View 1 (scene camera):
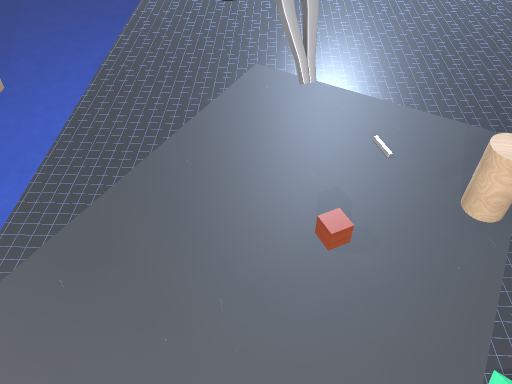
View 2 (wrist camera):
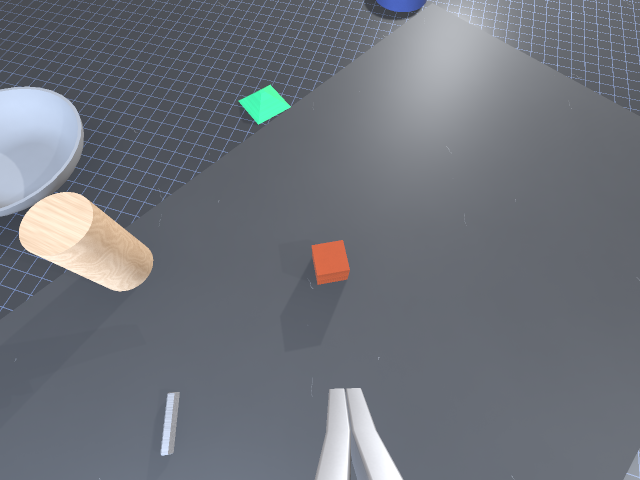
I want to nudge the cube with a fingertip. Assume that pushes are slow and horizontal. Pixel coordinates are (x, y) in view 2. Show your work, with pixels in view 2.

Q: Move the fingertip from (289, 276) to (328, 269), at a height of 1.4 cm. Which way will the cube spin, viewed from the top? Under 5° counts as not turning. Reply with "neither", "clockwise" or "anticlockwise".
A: Center of mass: (329, 262)
Looking along the push, its line passes 0.6 cm right of the center of mass.
Pushing on the right turns it counterclockwise.
Answer: anticlockwise
